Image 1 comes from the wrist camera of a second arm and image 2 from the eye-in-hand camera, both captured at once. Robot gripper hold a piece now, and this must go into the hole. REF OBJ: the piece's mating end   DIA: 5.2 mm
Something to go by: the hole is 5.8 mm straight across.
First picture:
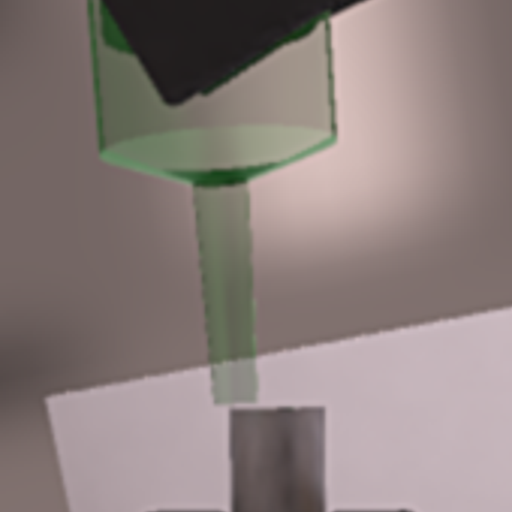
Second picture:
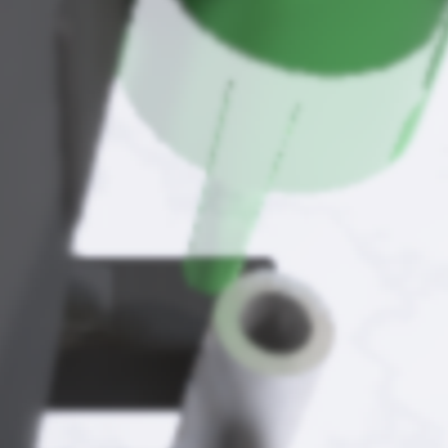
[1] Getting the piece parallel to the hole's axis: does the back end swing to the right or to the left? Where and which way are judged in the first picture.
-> right
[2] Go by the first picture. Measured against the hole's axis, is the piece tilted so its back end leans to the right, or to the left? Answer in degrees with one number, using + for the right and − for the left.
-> -3
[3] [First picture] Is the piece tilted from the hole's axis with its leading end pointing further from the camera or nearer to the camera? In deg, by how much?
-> 0 deg
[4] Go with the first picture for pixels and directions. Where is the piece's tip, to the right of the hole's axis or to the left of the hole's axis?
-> left
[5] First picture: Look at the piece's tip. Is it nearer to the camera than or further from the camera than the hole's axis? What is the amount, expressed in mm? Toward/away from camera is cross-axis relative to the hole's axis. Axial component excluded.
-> nearer, 5.1 mm
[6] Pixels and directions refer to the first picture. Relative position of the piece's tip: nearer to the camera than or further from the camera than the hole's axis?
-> nearer
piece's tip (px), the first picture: (236, 404)
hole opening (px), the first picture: (276, 407)
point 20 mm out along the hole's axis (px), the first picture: (272, 195)
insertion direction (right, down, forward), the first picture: [0.02, 0.99, 0.12]
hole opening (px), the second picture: (275, 323)
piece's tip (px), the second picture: (209, 271)
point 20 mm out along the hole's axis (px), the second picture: (335, 164)
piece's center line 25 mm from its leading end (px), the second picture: (277, 51)
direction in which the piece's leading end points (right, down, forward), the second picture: [-0.19, 0.71, 0.67]
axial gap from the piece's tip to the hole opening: 0.4 mm
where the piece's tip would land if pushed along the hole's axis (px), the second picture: (208, 274)
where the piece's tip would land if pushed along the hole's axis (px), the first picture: (236, 408)
